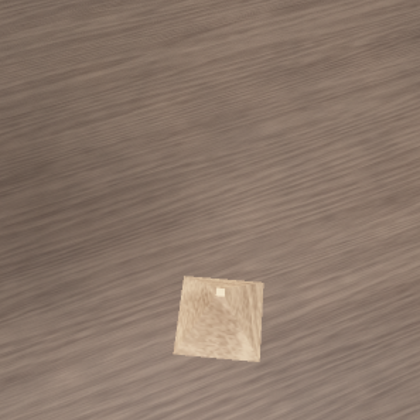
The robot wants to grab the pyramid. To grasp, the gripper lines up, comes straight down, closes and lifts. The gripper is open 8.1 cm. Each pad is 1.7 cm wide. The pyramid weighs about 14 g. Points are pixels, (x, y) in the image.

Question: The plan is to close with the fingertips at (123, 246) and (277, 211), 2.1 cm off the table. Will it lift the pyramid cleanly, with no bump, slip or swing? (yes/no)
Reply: no
